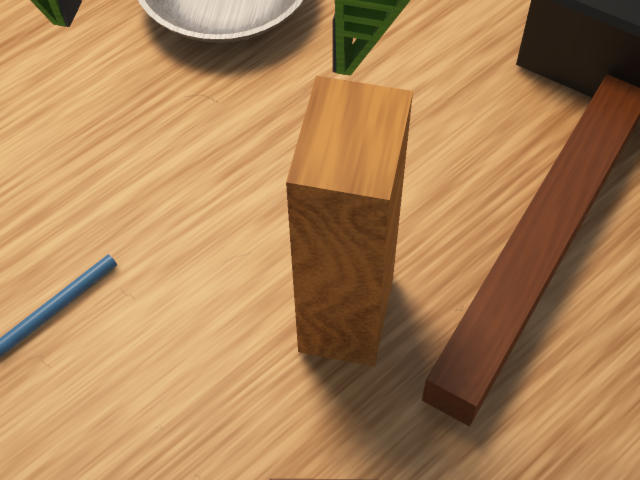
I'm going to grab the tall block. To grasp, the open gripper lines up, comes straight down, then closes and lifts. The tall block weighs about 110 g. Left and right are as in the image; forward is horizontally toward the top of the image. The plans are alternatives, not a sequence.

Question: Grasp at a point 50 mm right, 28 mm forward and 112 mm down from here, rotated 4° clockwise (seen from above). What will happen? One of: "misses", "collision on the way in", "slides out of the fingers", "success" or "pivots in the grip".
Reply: success

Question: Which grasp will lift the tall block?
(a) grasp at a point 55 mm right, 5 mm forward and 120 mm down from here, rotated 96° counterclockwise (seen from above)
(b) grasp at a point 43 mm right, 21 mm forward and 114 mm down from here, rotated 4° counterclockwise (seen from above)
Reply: (b)

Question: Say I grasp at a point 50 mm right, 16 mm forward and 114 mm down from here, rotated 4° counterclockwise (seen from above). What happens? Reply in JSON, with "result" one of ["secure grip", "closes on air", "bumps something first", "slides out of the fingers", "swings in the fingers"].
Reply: {"result": "secure grip"}

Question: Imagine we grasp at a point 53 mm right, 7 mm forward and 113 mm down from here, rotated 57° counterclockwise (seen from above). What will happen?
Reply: It slips out as the fingers close.

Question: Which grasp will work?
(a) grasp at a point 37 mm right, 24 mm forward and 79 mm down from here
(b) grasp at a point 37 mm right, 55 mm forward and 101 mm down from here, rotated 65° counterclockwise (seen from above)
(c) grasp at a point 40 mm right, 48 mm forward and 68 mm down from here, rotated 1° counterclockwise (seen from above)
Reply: (a)

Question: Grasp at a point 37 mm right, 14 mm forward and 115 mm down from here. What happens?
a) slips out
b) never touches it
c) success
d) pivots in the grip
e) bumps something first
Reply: c

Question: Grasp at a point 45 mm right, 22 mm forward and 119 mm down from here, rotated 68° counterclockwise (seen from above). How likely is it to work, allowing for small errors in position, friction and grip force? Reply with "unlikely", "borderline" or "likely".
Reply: likely
